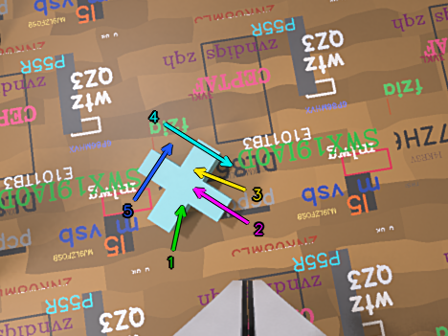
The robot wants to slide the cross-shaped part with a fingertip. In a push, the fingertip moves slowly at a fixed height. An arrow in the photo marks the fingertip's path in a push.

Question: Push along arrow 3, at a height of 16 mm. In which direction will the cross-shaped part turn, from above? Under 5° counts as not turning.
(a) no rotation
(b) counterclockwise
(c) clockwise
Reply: b
